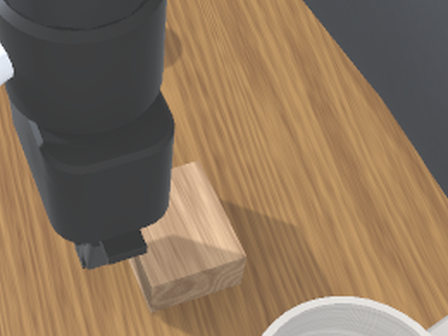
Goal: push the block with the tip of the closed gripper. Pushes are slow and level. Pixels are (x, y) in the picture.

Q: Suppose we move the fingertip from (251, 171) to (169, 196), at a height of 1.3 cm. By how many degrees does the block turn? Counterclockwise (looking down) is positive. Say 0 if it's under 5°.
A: 26
